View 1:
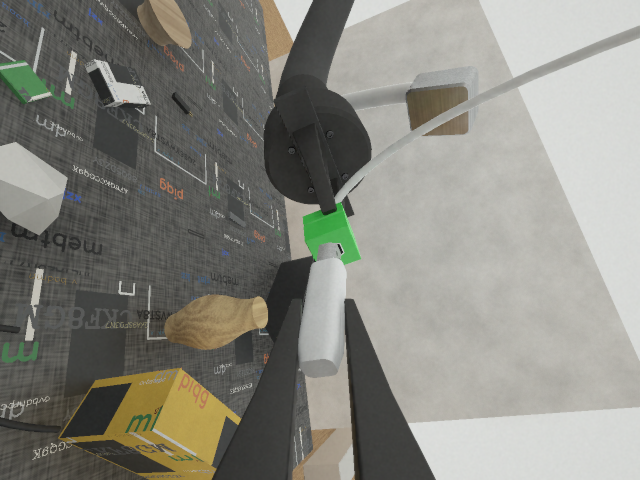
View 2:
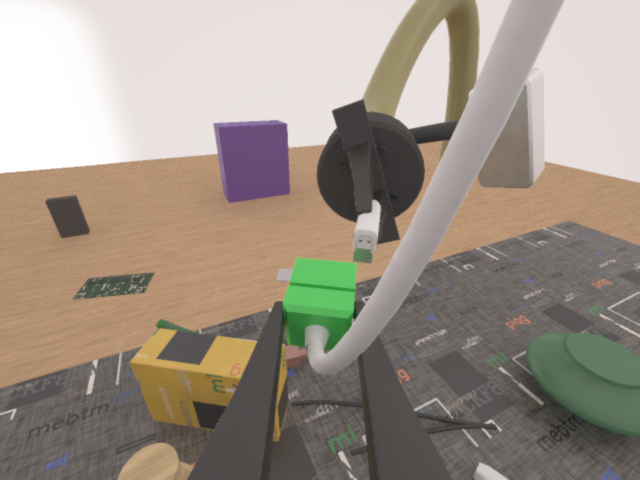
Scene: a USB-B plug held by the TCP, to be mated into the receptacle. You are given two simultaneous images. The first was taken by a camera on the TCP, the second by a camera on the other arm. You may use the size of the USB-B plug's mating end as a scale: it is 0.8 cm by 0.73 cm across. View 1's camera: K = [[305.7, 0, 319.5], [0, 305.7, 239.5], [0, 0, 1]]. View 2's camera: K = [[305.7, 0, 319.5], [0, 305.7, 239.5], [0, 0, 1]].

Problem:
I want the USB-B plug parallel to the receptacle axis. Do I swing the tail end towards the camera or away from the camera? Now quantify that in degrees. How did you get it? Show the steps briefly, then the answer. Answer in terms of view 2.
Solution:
Tip at (362, 255)
30 mm back along its center line: (368, 225)
If it were straight, that would be at (364, 216)
The difference has a component of 8.2 px away from the camera
At about 1.67 px/mm, that's 8.2 / 1.67 = 4.9 mm
Its tail end leans asin(4.9 / 30) = 9° that way, so its tip points towards the camera
Final answer: towards, 9 deg

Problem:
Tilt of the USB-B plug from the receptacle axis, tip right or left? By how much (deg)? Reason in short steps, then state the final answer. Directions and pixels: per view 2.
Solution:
Tip at (362, 255)
30 mm back along its center line: (368, 225)
If it were straight, that would be at (364, 216)
The difference has a component of 4.4 px right
At about 2.02 px/mm, that's 4.4 / 2.02 = 2.2 mm
Its tail end leans asin(2.2 / 30) = 4° that way, so its tip points left
Final answer: left, 4 deg

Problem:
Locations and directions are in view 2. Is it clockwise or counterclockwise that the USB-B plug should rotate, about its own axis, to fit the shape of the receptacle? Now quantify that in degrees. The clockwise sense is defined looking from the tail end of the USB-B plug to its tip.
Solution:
counterclockwise, 1 deg

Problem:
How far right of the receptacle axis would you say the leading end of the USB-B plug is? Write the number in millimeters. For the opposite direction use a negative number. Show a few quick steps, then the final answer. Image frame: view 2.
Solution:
Tip at (362, 255), receptacle at (326, 280)
Gap along the axis ≈ 15.5 mm
Pushed straight in, it lands at (361, 281)
Its miss has a component of 35.0 px right
Scale that way ≈ 2.62 px/mm
Offset = 35.0 / 2.62 = 13.4 mm
Final answer: +13.4

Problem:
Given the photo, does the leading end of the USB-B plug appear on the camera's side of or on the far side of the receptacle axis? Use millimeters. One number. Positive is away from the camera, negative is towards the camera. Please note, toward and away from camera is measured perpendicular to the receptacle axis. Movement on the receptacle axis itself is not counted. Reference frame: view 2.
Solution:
-1.6

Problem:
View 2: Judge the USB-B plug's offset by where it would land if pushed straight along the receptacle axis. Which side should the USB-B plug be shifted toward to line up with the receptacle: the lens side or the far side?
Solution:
the far side
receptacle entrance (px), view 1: (334, 250)
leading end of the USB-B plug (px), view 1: (330, 250)
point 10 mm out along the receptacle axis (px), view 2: (329, 263)
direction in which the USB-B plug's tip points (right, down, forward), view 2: [-0.21, 0.46, -0.86]
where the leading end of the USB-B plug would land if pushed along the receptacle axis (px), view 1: (326, 229)
